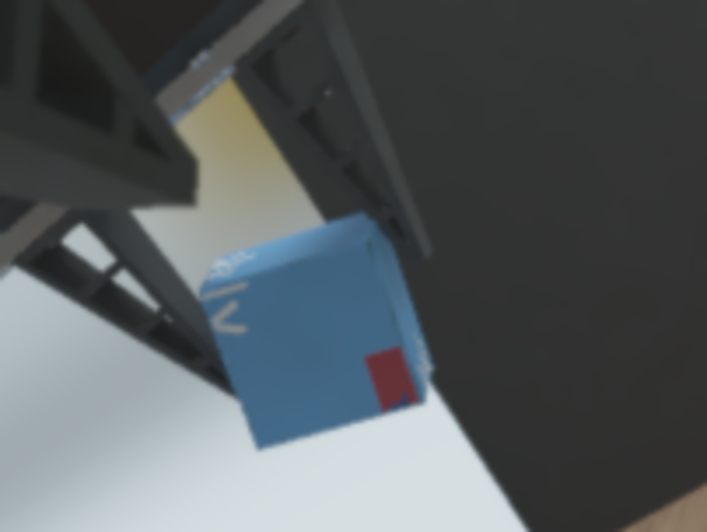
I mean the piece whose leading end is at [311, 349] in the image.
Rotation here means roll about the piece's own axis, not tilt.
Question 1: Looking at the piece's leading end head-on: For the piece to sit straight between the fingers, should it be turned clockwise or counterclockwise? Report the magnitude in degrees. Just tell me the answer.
counterclockwise, 22°
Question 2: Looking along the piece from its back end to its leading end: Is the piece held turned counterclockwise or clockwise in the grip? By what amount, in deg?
counterclockwise, 22°
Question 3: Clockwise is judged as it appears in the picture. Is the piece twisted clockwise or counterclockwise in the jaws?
clockwise
